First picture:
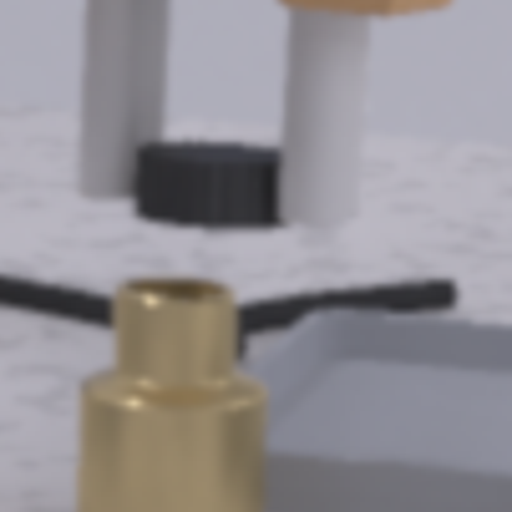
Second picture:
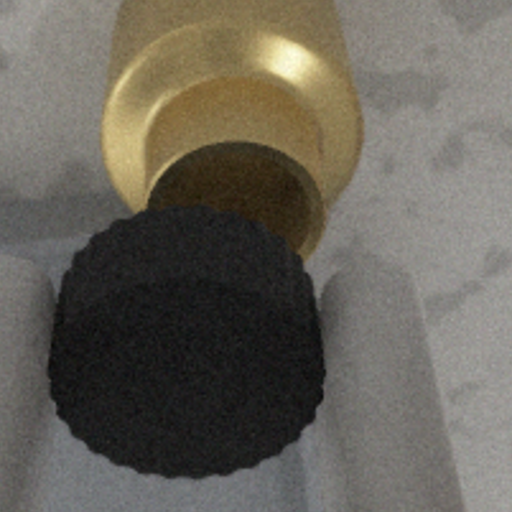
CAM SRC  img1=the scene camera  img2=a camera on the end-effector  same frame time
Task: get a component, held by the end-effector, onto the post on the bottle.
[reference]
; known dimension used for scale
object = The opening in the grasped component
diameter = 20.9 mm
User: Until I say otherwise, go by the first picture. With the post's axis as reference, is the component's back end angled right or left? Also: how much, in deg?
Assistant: right, 0.5 deg
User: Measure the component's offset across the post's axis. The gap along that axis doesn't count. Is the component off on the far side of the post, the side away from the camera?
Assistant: Yes
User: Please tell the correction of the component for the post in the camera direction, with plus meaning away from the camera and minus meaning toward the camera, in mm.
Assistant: -1 mm
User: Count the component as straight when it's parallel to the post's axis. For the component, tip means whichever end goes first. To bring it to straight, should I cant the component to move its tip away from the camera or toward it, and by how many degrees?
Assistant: Tip away from the camera, 2.4°
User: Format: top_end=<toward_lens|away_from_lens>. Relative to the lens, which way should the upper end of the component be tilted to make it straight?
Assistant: top_end=toward_lens
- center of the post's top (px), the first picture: (176, 288)
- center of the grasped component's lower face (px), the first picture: (214, 218)
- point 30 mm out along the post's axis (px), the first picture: (180, 106)
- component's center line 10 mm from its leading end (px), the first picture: (216, 157)
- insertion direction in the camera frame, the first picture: [-0.06, 0.95, 0.31]
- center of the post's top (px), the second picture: (234, 219)
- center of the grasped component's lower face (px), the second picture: (186, 310)
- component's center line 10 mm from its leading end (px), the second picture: (186, 378)
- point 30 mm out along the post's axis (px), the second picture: (242, 408)
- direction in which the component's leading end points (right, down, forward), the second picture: [0.03, -0.62, 0.79]
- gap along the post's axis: 12 mm
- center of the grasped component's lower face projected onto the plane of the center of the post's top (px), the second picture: (187, 245)
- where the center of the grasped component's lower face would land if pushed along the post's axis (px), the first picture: (212, 287)
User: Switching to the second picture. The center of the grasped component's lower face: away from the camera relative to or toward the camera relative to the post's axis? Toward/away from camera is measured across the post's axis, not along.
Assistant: away
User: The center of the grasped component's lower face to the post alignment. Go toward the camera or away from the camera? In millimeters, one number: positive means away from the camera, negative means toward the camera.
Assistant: -3
